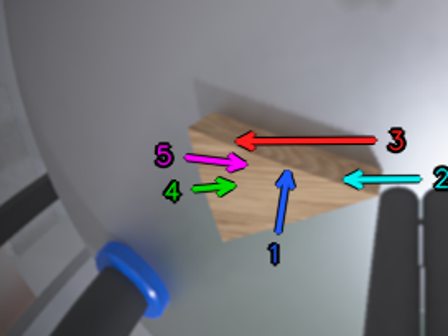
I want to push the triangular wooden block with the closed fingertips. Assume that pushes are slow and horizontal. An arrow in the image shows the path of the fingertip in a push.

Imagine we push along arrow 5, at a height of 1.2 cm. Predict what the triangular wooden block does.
It slides, and turns clockwise by about 10° (seen from above).
